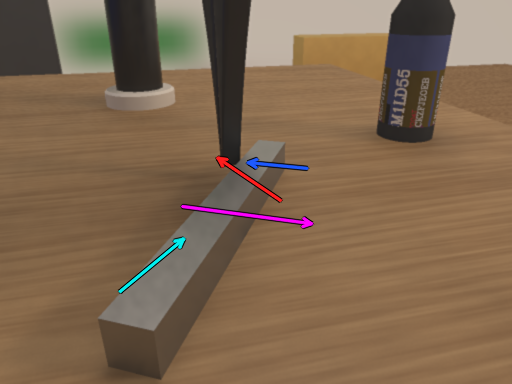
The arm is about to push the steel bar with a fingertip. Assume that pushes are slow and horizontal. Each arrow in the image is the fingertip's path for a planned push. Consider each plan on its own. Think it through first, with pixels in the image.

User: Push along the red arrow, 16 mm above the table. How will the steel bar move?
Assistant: Center of mass: (228, 214)
Path: (280, 200) to (218, 158)
Looking along the push, its line passes 31 mm right of the center of mass.
Pushing on the right turns it counterclockwise.
Answer: It slides, and turns counterclockwise by about 20° (seen from above).

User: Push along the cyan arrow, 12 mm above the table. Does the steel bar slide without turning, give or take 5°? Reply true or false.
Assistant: Center of mass: (228, 214)
Path: (120, 291) to (183, 239)
Looking along the push, its line passes 7 mm left of the center of mass.
The fingertip meets that side 80° from head-on, so it slides along it, and the force ends up near the center of mass.
Answer: true
